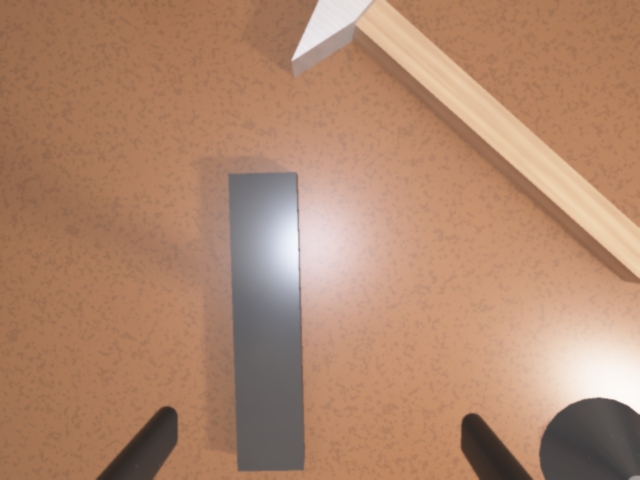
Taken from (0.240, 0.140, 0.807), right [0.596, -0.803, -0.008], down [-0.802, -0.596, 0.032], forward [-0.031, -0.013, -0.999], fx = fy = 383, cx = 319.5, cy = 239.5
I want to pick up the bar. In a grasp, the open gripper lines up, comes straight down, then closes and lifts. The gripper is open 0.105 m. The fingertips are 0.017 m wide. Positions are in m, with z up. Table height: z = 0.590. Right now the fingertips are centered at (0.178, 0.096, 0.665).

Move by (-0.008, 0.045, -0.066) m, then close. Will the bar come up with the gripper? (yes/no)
yes
